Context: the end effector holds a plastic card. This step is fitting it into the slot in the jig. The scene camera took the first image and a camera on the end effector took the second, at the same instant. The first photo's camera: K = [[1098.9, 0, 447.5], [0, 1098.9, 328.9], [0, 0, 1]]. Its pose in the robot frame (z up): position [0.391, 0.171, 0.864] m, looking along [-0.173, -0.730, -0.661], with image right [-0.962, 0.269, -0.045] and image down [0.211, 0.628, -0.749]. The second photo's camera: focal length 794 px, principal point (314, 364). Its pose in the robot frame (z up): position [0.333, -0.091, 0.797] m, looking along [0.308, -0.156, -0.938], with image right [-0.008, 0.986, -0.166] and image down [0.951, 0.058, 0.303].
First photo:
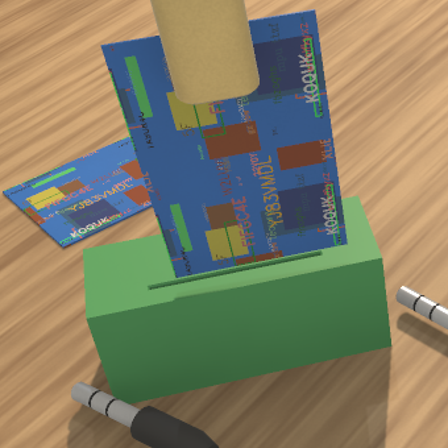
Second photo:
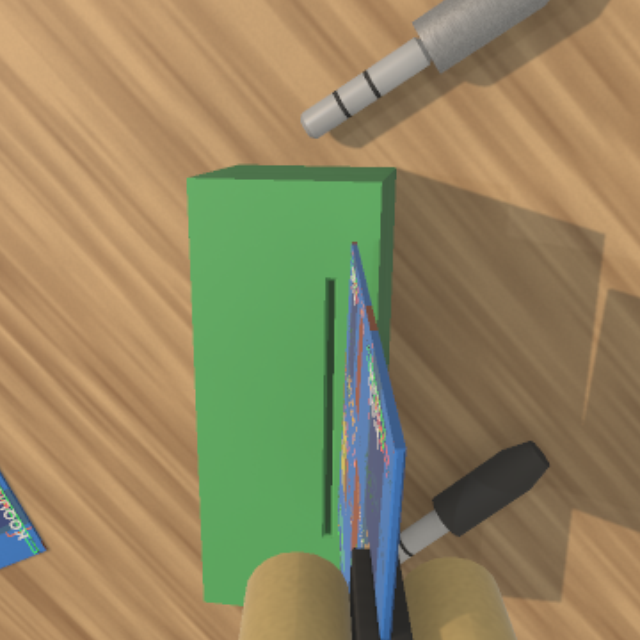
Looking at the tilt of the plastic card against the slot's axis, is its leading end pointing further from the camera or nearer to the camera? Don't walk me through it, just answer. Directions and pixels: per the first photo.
further
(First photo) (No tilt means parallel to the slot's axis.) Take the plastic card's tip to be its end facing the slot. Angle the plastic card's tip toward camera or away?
toward
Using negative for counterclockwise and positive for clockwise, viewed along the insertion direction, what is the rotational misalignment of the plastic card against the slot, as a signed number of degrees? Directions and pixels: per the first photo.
+2°
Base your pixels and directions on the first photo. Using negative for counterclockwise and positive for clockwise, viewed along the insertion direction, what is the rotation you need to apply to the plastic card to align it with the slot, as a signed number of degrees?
-2°
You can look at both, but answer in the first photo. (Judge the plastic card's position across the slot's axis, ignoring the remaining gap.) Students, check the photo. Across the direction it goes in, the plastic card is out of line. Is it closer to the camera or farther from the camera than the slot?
Closer
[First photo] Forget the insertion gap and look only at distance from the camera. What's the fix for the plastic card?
Move it away from the camera.
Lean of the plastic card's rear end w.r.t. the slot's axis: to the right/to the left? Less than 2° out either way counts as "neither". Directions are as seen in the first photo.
neither
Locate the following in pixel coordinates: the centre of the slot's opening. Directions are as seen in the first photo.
(235, 270)
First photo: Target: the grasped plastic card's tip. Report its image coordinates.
(262, 260)
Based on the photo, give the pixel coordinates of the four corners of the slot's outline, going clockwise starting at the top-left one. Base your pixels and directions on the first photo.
(152, 285), (317, 252), (317, 254), (152, 288)
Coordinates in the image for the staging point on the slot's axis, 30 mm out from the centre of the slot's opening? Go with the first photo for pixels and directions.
(218, 191)
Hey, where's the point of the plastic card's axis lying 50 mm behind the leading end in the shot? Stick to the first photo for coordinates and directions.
(234, 137)
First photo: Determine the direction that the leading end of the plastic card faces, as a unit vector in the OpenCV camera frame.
[0.02, 0.63, 0.77]
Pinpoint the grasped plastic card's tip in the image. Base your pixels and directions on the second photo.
(346, 382)
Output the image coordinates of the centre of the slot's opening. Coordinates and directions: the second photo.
(329, 414)
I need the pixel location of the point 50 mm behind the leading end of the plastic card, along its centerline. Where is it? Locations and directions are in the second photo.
(359, 518)
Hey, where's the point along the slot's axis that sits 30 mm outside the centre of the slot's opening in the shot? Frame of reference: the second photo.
(302, 481)
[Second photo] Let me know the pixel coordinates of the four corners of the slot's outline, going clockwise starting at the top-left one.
(327, 285), (334, 285), (330, 531), (324, 531)
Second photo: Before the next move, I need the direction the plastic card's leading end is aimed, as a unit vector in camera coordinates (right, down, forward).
[0.01, -0.33, 0.94]
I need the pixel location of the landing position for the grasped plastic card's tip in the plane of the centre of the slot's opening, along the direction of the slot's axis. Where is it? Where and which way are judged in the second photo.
(349, 375)
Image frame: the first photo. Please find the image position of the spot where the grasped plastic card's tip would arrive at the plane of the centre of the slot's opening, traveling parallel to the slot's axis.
(264, 271)
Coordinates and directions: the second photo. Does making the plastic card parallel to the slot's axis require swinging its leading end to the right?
yes
